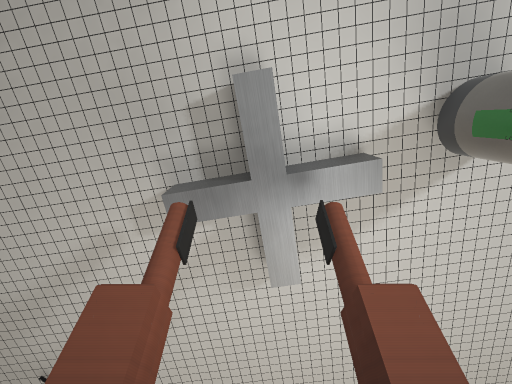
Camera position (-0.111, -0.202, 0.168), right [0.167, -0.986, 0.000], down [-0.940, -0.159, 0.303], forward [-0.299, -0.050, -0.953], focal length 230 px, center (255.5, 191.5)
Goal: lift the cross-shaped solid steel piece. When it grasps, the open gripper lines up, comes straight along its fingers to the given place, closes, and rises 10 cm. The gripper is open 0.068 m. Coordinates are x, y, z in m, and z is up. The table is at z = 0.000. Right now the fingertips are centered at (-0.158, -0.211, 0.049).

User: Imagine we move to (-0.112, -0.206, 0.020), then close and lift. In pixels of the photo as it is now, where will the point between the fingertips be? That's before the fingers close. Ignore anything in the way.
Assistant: (261, 122)

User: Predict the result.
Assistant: It swings in the fingers, since they grip too far from its center of mass.

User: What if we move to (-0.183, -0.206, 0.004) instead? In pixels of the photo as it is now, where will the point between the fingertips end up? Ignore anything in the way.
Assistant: (244, 215)

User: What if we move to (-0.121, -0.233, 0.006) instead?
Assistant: (296, 141)

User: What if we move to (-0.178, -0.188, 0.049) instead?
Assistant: (211, 234)

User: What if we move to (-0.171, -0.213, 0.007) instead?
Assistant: (256, 204)
